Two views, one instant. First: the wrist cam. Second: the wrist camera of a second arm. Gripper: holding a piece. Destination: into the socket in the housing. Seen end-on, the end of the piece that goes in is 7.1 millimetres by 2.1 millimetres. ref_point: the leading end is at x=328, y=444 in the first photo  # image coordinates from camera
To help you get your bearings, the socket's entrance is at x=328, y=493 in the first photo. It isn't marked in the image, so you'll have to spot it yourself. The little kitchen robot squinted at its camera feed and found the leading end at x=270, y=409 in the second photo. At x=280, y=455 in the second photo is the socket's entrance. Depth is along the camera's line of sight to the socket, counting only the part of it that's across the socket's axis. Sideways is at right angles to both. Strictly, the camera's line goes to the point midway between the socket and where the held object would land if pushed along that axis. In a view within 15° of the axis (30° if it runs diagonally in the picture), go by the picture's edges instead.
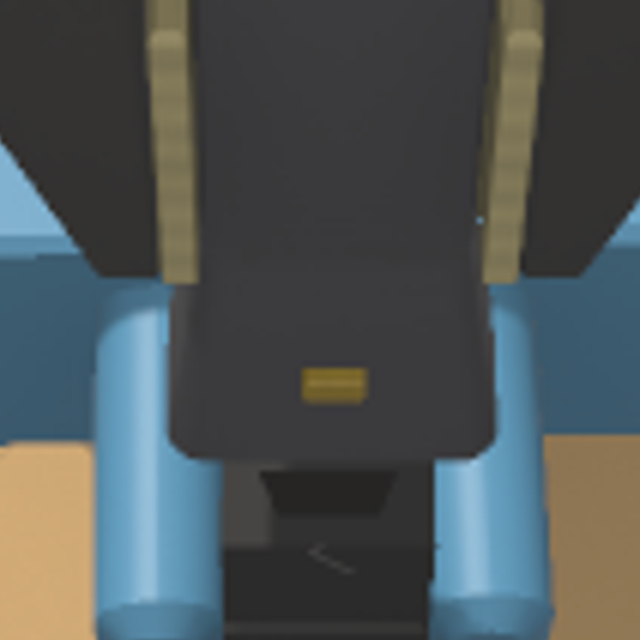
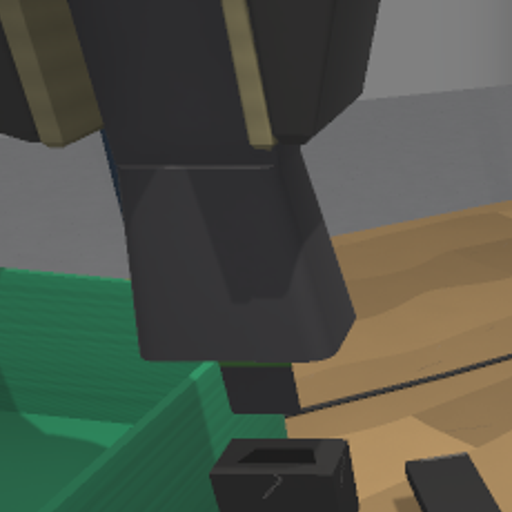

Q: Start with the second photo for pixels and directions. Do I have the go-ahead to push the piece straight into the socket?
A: Yes. It's lined up and straight, so slide it straight in.
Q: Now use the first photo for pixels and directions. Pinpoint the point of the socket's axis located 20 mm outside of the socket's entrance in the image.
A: x=332, y=300
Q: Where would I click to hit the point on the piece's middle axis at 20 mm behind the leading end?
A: x=334, y=239
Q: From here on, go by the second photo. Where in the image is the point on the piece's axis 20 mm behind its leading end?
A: x=223, y=206
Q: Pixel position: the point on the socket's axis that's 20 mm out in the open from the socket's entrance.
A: x=237, y=267
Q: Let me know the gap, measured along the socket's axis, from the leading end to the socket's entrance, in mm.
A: 5.5
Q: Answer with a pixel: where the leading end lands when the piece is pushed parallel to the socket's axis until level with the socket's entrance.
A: x=280, y=455
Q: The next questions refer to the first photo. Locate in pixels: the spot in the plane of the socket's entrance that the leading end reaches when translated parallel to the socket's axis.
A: x=327, y=493
